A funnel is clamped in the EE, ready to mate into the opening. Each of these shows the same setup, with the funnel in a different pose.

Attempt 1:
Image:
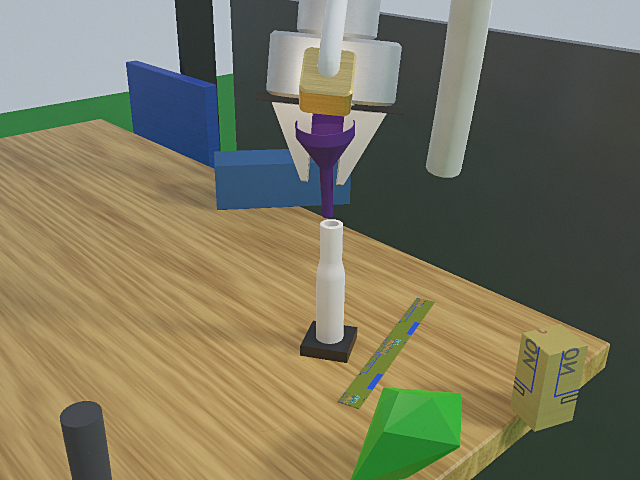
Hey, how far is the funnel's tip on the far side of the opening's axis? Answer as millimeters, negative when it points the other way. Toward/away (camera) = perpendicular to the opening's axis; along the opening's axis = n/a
3
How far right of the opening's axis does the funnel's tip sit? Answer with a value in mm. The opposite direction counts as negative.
-3
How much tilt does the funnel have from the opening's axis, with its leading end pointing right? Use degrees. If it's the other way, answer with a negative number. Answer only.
2
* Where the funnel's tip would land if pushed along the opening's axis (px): [327, 222]
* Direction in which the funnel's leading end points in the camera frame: [0.03, 0.84, 0.55]

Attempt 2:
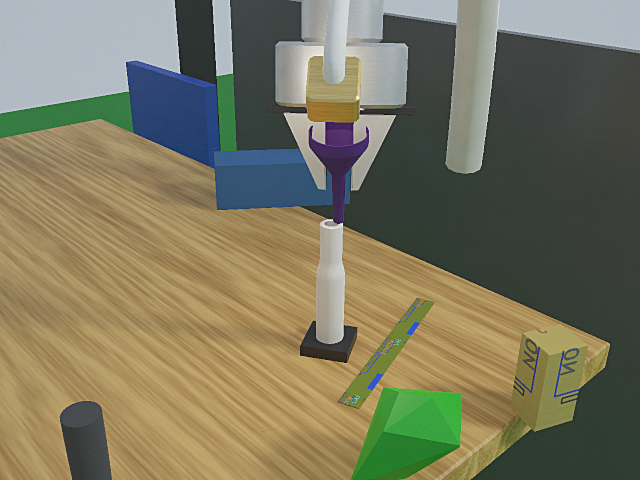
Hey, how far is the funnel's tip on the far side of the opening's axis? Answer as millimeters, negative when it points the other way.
0
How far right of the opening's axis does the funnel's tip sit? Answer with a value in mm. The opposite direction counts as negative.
6
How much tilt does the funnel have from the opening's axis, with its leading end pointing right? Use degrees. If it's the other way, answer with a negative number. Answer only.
1
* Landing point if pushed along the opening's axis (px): [338, 223]
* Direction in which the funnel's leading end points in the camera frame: [0.01, 0.79, 0.61]

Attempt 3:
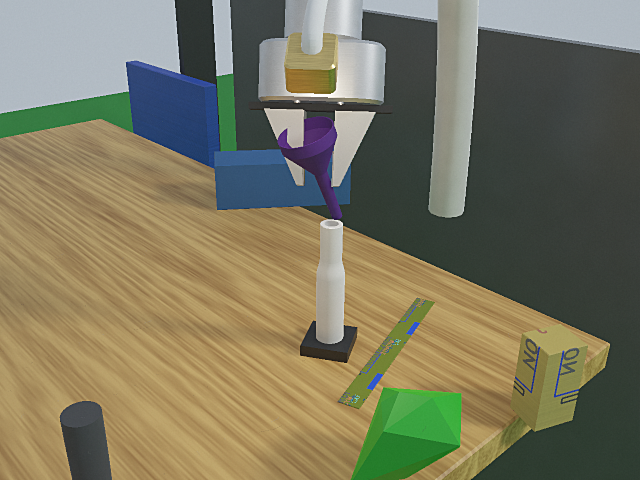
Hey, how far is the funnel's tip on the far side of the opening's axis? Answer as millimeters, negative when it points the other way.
8
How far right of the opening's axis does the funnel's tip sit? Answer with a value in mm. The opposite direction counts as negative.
5
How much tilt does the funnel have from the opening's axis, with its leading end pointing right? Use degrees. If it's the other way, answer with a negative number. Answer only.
18
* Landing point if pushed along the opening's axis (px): [337, 219]
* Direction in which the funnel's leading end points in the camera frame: [0.31, 0.77, 0.56]

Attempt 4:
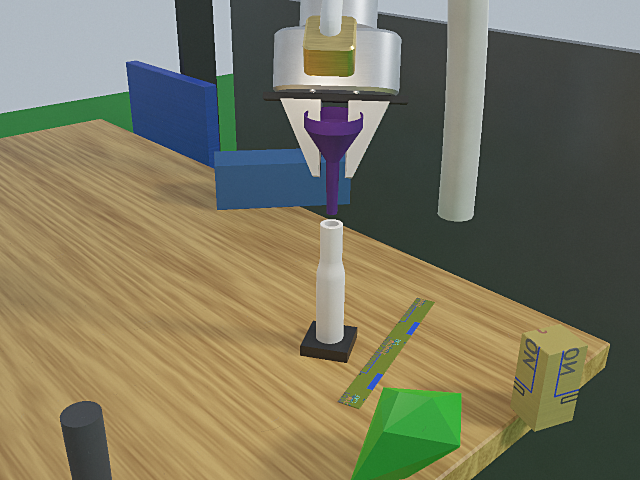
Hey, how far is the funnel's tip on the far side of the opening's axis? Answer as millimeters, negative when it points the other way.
0
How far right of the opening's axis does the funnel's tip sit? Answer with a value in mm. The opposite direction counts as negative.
0
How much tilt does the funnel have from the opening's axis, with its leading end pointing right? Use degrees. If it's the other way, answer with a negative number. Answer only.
0
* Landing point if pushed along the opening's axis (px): [331, 223]
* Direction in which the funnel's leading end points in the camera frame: [-0.01, 0.90, 0.44]

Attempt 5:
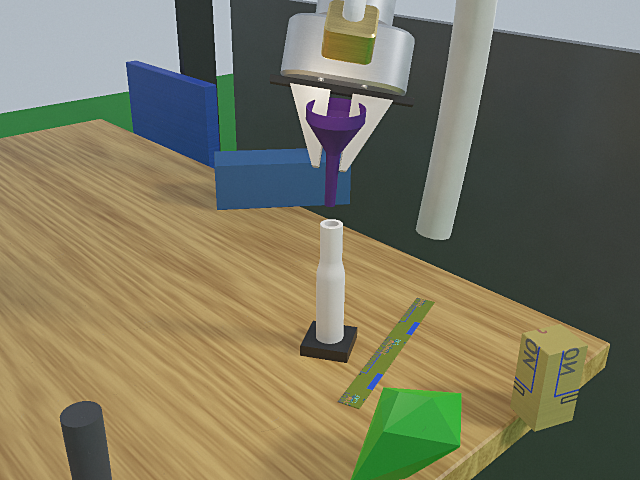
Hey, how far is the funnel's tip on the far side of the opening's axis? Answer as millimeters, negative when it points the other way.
0
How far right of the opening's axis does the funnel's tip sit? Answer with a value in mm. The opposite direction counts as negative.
-2
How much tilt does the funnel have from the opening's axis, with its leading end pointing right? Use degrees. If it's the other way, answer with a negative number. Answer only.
-3
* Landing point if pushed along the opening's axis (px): [329, 223]
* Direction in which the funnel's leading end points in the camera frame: [-0.06, 0.87, 0.50]

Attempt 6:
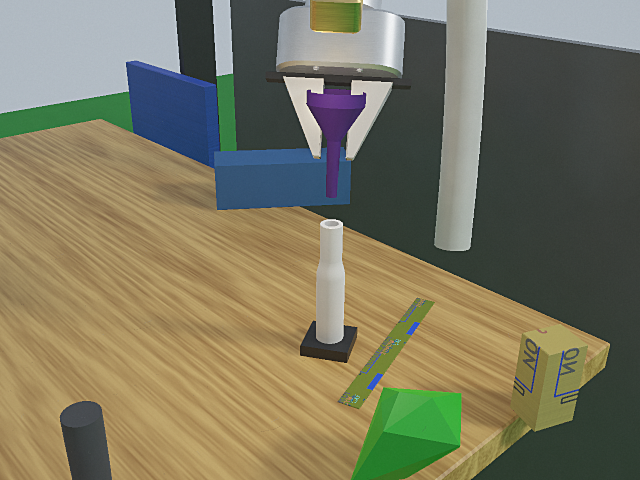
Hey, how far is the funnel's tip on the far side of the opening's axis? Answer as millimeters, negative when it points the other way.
-7
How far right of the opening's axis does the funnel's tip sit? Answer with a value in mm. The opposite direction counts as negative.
-1
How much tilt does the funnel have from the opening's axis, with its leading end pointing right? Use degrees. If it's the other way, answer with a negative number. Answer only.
-2
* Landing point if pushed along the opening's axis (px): [330, 227]
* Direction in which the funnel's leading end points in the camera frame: [-0.05, 0.95, 0.31]

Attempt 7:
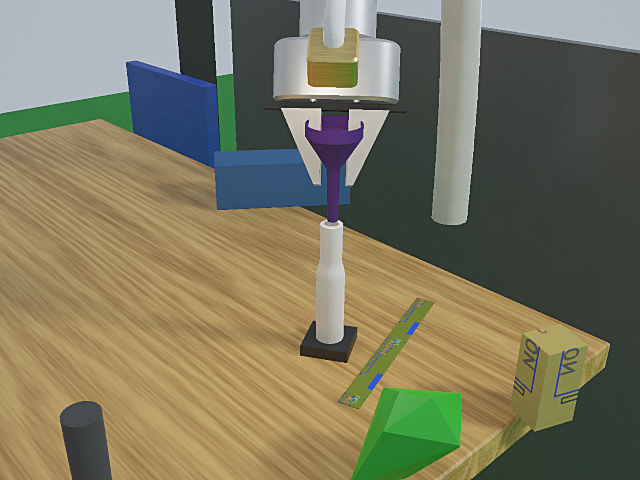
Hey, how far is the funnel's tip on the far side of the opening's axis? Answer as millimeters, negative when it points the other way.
1
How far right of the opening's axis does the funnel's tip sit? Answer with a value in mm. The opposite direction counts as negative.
1
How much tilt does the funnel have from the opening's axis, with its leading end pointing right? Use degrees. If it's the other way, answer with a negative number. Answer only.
0
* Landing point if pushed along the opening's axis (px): [332, 222]
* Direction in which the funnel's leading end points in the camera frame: [-0.01, 0.90, 0.44]

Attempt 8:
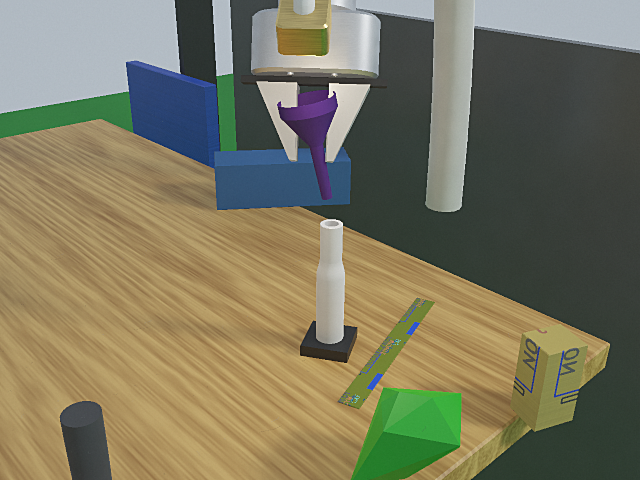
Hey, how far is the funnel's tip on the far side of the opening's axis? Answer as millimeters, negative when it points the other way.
-1
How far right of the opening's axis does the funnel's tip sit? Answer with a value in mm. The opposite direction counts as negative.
-4
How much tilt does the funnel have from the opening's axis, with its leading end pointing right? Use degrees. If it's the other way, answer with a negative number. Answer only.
12
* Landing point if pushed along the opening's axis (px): [326, 223]
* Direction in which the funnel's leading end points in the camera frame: [0.19, 0.89, 0.41]
